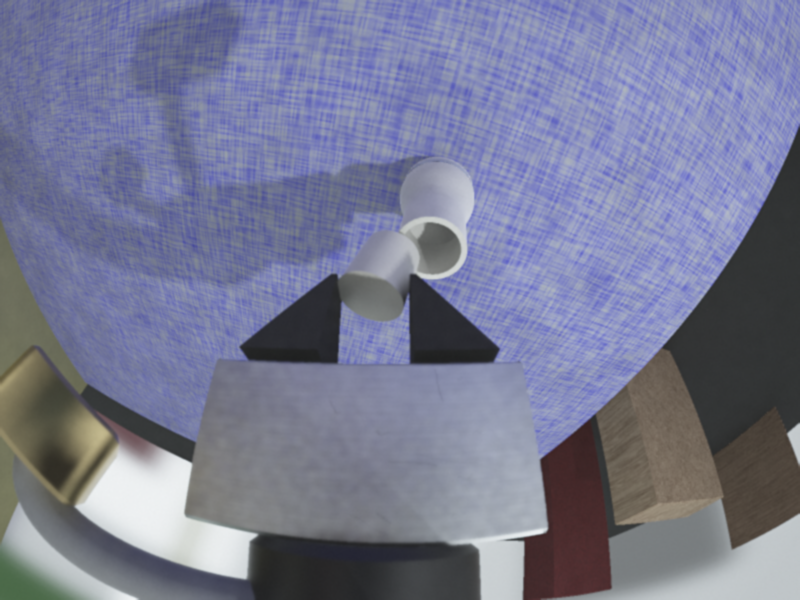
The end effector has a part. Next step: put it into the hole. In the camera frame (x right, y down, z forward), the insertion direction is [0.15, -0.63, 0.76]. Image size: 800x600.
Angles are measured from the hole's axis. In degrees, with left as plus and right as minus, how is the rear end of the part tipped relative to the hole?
+8°
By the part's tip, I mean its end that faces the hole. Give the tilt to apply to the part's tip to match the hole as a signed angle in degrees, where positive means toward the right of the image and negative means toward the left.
-8°
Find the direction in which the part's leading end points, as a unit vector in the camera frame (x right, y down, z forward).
[0.31, -0.72, 0.62]
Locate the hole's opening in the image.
[430, 249]
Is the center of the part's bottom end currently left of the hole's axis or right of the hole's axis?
Left
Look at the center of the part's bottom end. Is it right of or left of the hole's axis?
Left
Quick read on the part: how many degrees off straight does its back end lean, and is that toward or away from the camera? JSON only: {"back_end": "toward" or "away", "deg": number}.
{"back_end": "away", "deg": 10}
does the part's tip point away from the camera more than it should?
no
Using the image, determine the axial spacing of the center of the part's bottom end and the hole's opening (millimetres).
3.1 mm
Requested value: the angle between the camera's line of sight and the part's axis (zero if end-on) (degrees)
44°
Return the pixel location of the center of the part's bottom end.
[392, 253]
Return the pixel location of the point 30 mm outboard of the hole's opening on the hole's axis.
[425, 287]
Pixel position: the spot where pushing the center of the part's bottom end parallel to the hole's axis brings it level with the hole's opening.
[393, 250]
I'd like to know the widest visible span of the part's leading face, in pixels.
56 px
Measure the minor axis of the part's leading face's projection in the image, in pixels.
40 px
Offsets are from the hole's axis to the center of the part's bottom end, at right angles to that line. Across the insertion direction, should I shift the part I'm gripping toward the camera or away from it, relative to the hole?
I should shift it toward the camera.
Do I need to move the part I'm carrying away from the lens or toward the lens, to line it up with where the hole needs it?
I need to move it toward the lens.
